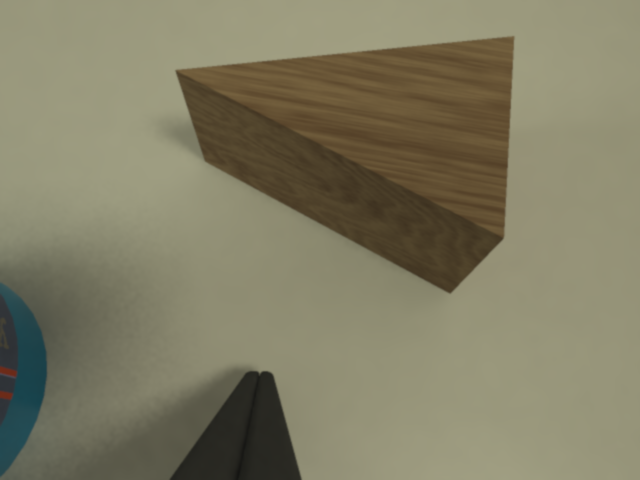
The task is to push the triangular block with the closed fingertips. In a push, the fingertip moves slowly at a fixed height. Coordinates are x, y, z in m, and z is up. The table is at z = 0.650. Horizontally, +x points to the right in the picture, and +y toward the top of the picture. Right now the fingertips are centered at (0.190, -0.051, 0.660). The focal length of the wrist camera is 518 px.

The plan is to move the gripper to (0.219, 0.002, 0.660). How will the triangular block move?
It slides along with almost no turn.

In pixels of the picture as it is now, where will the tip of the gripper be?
(370, 183)

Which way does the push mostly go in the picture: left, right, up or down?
up

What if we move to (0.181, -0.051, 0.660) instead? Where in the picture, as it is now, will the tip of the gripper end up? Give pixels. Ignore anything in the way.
(220, 377)

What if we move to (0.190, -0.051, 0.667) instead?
(257, 374)
